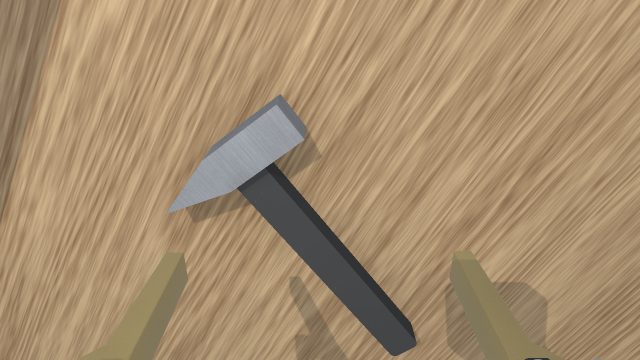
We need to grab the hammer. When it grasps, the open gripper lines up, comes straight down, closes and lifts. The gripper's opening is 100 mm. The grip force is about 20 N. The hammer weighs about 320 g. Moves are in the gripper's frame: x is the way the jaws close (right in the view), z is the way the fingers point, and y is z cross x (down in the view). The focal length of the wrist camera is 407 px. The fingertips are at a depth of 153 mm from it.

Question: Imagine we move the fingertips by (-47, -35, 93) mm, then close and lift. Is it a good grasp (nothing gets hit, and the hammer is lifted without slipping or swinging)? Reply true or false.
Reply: false
